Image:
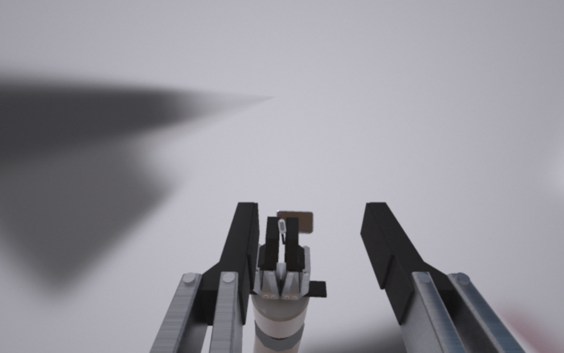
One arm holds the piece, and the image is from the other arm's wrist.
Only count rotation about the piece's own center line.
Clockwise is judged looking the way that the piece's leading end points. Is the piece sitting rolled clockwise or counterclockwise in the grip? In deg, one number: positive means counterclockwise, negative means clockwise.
-10

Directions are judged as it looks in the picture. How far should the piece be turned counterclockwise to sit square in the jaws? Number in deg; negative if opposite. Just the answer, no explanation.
-10

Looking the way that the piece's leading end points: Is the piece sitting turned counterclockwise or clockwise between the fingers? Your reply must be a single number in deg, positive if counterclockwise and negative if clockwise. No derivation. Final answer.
-10
